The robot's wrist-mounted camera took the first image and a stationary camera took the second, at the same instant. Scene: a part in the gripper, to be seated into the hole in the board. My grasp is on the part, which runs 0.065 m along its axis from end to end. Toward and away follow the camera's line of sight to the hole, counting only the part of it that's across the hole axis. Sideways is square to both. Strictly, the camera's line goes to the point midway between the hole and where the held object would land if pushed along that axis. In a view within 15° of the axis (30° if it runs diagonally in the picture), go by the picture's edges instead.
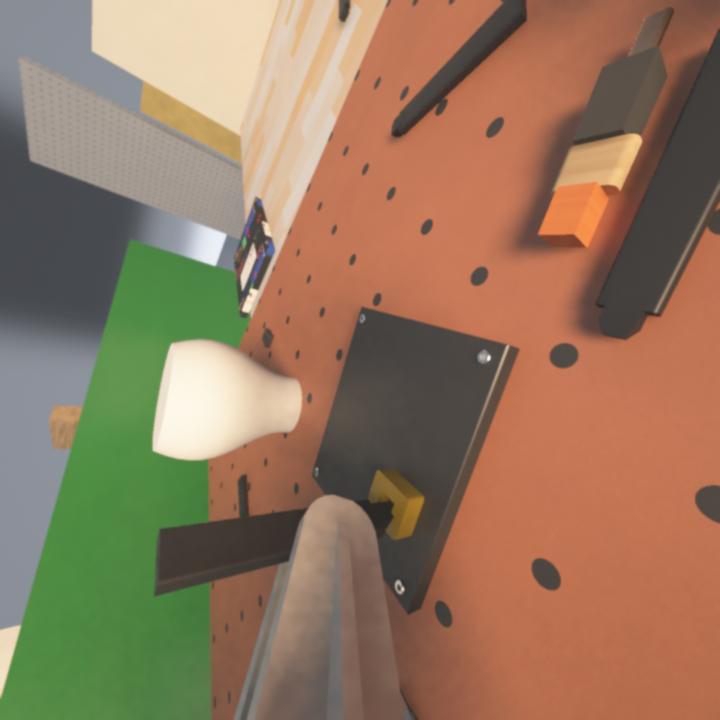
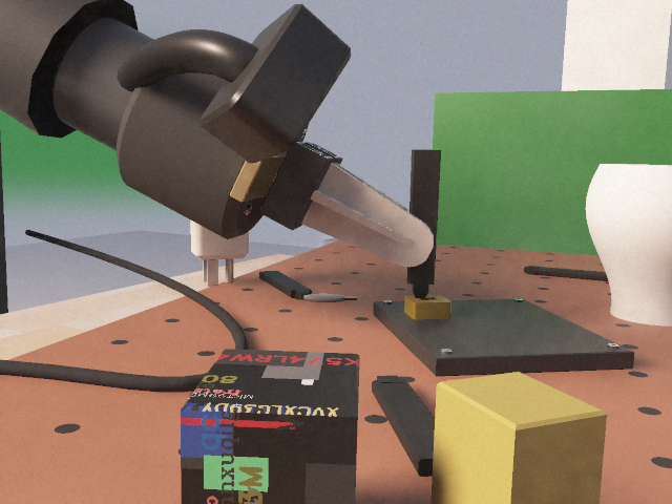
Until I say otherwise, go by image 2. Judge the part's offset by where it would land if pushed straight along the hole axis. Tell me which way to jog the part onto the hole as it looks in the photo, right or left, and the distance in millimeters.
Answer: Right, 3.6 millimeters
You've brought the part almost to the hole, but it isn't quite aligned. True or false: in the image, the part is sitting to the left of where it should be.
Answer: True
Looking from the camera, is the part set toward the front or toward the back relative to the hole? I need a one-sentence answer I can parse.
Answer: It is set toward the back.
